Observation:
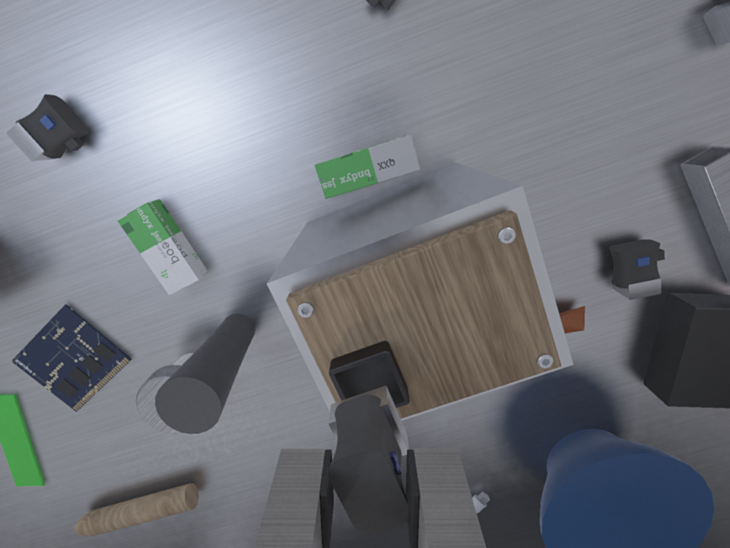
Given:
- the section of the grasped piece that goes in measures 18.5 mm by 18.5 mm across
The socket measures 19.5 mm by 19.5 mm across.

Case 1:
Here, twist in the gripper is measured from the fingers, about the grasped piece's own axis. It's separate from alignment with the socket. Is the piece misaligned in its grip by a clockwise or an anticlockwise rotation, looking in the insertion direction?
Anticlockwise
